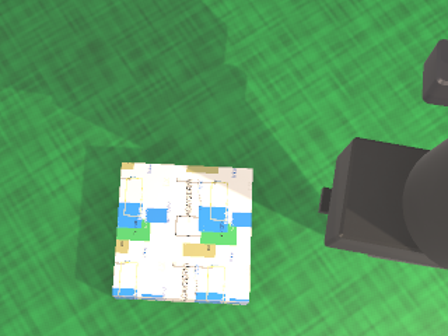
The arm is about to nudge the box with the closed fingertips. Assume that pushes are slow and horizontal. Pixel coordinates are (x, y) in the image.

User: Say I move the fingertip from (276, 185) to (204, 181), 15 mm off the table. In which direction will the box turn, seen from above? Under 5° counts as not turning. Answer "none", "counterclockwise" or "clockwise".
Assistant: counterclockwise
